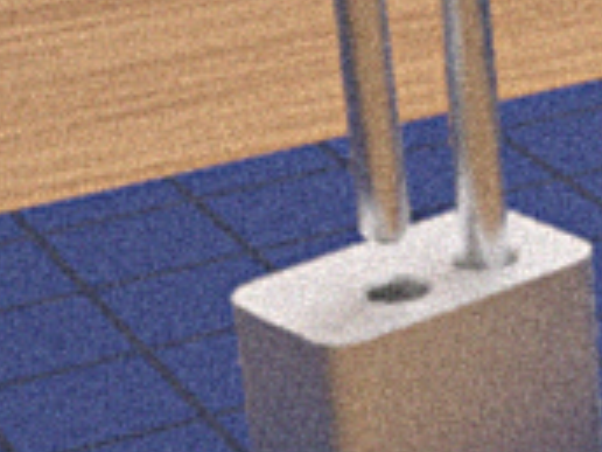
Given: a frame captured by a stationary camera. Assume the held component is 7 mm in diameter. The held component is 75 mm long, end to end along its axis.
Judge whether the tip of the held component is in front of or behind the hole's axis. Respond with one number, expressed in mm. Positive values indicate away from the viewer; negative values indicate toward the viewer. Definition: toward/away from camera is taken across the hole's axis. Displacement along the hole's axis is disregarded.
0.2
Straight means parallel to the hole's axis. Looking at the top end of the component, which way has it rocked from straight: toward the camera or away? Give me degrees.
Toward the camera, 10.5°
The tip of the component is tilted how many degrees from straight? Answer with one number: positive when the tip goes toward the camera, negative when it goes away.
-10.5°
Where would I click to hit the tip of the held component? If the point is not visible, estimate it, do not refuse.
(386, 240)
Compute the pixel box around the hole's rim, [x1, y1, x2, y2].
[364, 276, 428, 301]
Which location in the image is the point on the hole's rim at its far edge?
(395, 276)
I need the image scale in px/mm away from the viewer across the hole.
2.8
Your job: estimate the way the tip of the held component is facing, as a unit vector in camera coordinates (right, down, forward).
[0.07, 0.81, 0.58]
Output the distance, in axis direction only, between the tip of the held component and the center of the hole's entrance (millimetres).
7.1 mm
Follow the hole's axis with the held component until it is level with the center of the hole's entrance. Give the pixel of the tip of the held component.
(391, 289)
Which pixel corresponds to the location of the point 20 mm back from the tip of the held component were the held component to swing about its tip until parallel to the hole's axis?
(373, 101)
